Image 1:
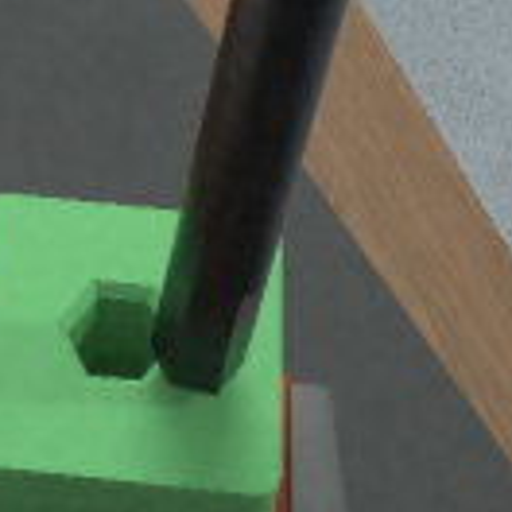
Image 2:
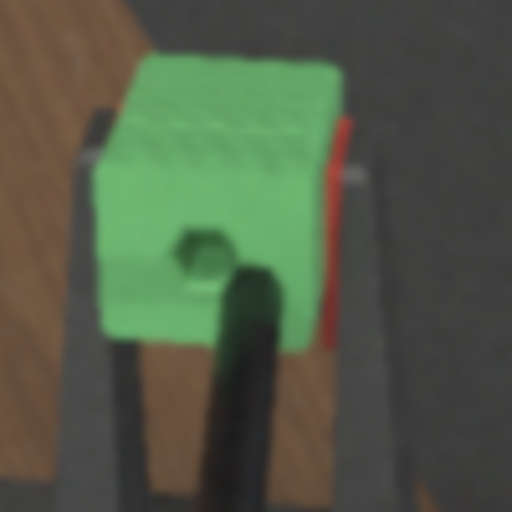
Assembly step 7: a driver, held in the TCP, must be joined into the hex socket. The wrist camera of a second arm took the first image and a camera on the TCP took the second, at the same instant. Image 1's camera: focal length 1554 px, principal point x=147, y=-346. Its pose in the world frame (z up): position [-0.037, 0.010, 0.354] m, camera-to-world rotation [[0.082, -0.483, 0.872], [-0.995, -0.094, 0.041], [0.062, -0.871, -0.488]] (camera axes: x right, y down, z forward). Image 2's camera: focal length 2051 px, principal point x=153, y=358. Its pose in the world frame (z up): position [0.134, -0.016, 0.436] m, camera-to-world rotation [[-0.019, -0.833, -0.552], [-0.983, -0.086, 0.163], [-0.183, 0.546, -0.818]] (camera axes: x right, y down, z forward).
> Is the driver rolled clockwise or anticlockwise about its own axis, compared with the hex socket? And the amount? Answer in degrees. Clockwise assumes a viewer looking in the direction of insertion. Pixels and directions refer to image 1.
4 degrees clockwise

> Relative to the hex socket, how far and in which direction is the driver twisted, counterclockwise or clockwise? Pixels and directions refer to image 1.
It's twisted 4° clockwise.

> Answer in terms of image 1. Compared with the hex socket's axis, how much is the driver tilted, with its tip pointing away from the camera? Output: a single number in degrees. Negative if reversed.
0

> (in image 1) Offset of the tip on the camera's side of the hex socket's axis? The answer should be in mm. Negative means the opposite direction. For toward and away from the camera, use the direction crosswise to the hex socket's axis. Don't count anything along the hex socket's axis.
+1.9

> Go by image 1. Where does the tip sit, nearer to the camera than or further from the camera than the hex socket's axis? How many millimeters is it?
1.9 mm nearer

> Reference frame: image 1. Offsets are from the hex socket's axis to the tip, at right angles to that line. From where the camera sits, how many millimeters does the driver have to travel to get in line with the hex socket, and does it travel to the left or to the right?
5.1 mm, to the left

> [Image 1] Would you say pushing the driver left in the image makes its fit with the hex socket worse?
No

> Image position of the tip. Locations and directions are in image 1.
x=195, y=356

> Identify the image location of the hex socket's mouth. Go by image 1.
x=119, y=330

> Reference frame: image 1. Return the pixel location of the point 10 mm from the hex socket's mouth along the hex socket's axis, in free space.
x=126, y=228

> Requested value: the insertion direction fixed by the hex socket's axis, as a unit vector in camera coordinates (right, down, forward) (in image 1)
[-0.06, 0.86, 0.51]

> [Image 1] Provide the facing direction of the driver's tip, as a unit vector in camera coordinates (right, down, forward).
[-0.14, 0.85, 0.51]

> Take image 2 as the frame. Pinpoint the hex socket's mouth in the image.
x=204, y=259

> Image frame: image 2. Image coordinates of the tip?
x=253, y=285

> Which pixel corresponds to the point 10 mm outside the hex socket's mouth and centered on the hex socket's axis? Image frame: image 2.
x=186, y=315

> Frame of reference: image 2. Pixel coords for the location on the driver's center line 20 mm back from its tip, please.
x=240, y=406

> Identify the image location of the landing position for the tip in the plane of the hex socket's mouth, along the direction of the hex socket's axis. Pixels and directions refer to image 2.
x=255, y=280

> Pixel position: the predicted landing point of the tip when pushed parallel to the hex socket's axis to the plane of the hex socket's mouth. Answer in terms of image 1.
x=194, y=365
